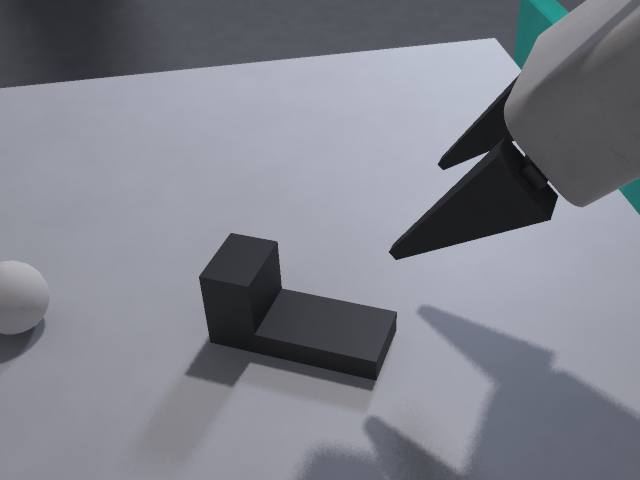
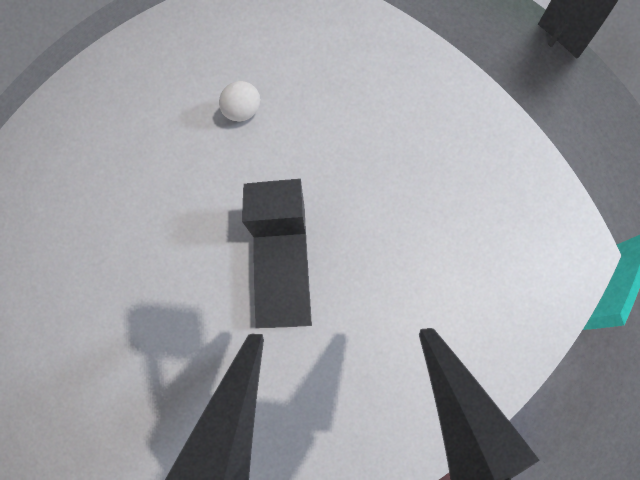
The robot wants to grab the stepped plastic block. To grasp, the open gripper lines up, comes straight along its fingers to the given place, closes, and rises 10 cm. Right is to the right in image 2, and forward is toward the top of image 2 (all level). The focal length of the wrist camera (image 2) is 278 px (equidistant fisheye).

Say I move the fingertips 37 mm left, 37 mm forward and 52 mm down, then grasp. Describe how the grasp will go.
The fingers miss it, and close on air.

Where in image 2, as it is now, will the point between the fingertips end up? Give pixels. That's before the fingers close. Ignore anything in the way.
(280, 277)

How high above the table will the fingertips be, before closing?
19 mm
